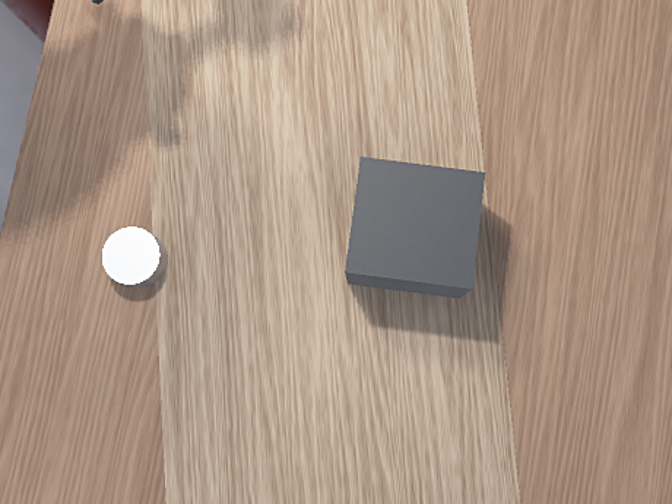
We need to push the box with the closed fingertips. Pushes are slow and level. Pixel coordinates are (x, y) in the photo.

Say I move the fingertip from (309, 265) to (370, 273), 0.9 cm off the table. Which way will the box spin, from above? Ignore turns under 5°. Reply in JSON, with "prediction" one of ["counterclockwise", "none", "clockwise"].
{"prediction": "counterclockwise"}
